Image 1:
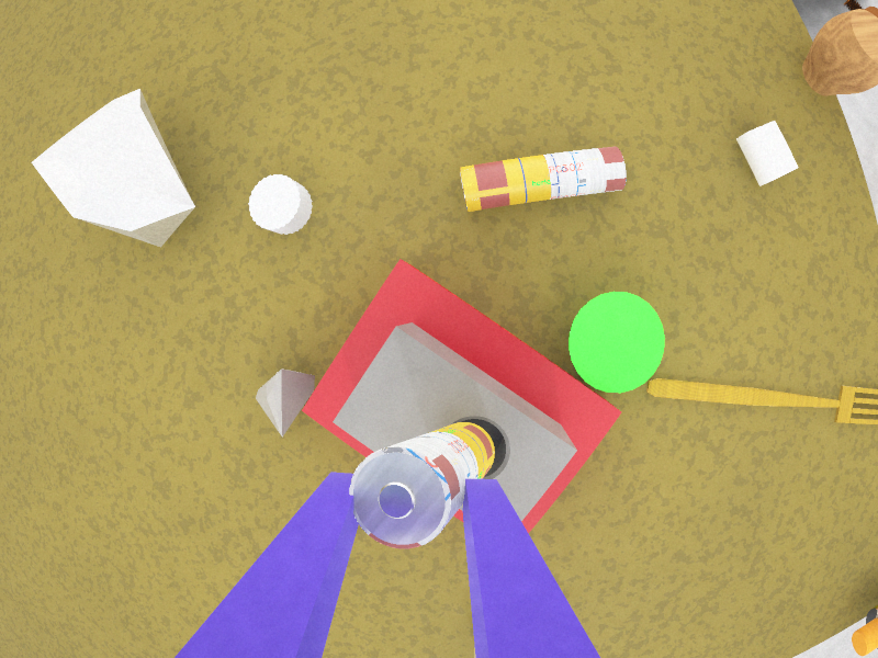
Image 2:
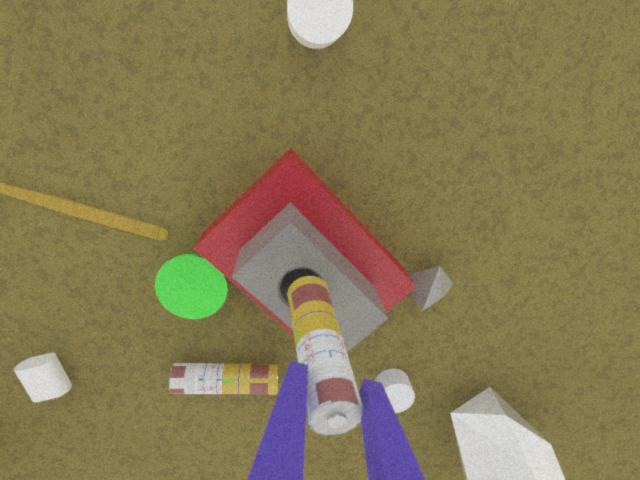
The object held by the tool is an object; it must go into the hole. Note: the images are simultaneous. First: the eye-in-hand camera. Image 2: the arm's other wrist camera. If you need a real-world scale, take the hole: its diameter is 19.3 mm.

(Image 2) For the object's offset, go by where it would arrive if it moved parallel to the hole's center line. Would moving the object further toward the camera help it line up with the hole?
Yes

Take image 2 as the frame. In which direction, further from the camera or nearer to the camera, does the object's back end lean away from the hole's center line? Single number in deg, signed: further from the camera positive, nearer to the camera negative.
11

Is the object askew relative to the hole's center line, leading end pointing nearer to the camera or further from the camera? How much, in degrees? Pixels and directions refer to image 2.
11 degrees nearer

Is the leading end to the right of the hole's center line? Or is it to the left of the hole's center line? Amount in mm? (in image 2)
2.8 mm right

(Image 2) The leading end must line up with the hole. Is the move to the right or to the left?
left

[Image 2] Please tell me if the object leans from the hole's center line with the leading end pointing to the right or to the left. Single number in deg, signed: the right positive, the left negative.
-5

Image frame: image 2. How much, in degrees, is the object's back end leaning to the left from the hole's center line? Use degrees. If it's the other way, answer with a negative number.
-5

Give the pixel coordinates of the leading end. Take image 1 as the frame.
(464, 452)

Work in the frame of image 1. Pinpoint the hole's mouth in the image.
(474, 450)

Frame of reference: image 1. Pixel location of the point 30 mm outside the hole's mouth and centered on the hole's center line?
(471, 486)

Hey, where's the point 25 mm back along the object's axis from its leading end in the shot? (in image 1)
(446, 464)

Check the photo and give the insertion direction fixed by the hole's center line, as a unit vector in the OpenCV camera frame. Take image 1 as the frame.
[0.10, -0.05, 0.99]

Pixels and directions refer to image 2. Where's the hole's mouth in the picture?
(301, 288)

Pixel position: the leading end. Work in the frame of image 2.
(307, 291)

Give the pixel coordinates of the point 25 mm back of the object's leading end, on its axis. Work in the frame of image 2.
(316, 330)

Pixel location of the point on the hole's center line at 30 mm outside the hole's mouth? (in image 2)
(303, 324)

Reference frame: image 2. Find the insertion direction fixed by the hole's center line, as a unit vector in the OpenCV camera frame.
[-0.07, -0.35, 0.93]

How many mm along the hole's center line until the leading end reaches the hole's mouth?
1.9 mm

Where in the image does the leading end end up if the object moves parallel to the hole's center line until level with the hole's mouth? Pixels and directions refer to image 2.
(307, 290)

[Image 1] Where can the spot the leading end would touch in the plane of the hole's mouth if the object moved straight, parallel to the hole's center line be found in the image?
(464, 450)
